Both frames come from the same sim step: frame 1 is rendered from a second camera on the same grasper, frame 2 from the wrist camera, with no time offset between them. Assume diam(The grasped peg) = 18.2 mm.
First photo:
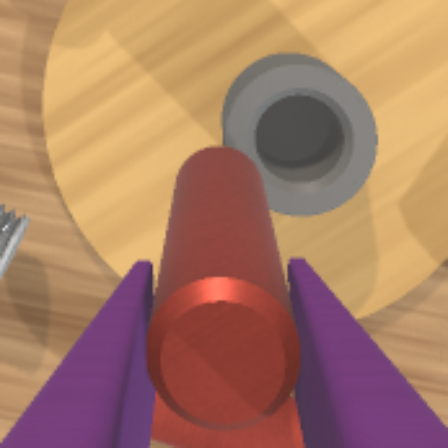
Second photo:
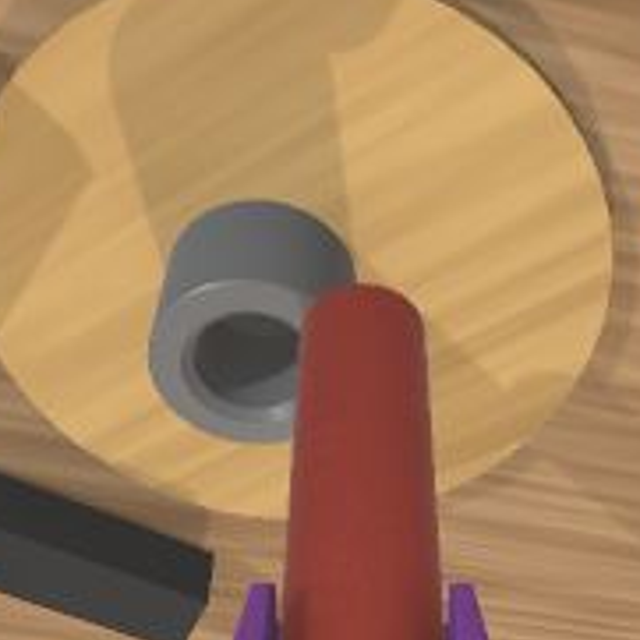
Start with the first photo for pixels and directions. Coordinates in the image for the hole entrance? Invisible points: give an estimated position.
x=300, y=140

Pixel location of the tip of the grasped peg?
x=219, y=187

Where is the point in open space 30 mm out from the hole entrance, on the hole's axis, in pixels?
x=320, y=179

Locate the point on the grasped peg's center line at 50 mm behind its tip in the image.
x=221, y=283

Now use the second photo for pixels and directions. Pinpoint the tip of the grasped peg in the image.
x=362, y=328

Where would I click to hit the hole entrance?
x=252, y=369

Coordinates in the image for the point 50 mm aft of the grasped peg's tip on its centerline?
x=362, y=591

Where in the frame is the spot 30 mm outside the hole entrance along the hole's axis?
x=234, y=509

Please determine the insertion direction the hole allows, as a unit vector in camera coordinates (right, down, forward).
[0.00, -0.71, 0.70]

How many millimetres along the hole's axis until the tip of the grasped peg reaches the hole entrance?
1.7 mm

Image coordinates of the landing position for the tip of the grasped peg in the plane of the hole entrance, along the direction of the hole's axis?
x=363, y=321

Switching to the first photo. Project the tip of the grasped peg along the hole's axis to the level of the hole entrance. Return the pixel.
x=219, y=185

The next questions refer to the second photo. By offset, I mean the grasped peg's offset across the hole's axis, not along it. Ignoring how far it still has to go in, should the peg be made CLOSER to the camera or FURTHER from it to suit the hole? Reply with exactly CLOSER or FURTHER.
FURTHER

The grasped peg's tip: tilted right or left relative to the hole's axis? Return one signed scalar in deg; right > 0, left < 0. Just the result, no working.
0

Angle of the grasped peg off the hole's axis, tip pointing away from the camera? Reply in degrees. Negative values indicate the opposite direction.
0

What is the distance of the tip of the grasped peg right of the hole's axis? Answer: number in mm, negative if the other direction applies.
16.1
